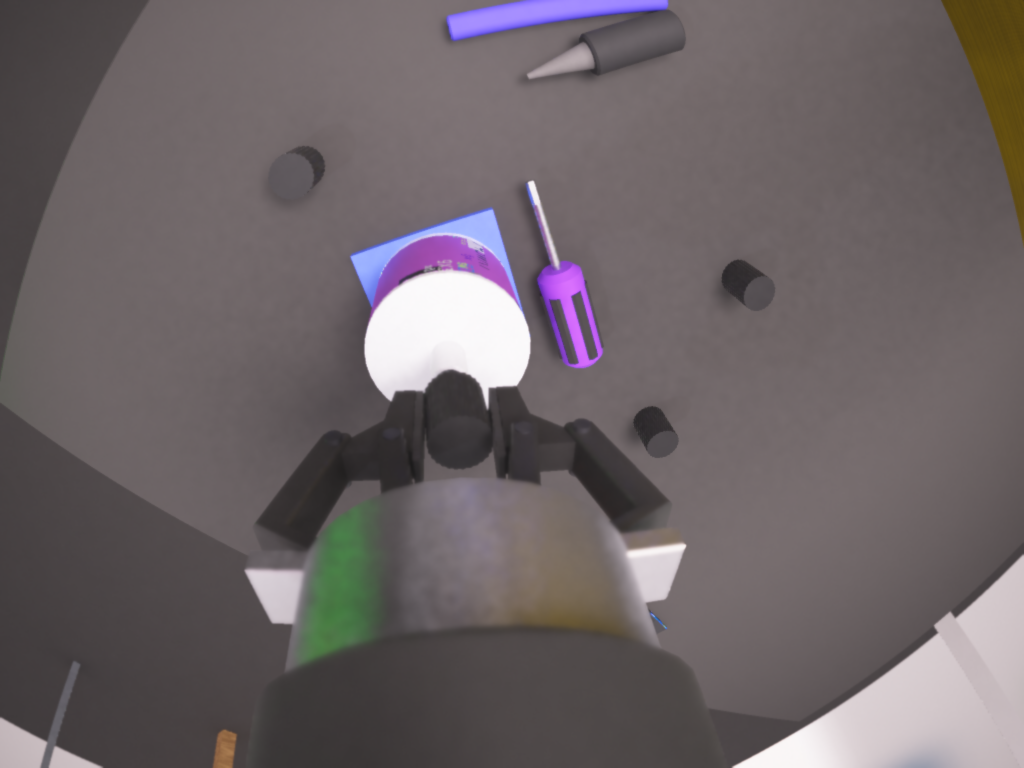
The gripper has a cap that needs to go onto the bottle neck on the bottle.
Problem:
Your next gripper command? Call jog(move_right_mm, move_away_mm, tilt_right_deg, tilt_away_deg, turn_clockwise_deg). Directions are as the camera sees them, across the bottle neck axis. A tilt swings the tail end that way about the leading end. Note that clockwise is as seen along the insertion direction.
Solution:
jog(-0.5, 3.1, -2, 0, 0)
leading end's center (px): (453, 396)
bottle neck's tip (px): (450, 382)
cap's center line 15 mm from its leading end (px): (457, 425)
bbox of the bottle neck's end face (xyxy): [431, 365, 469, 398]
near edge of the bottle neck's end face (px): (448, 366)
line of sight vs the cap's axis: 33.2 degrees
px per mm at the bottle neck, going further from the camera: 2.6
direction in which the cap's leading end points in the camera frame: [-0.18, -0.52, 0.84]
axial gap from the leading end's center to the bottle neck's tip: 13.3 mm
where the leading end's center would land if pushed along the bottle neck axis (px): (451, 374)
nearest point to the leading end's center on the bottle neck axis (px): (452, 405)
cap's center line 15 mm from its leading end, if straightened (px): (456, 426)
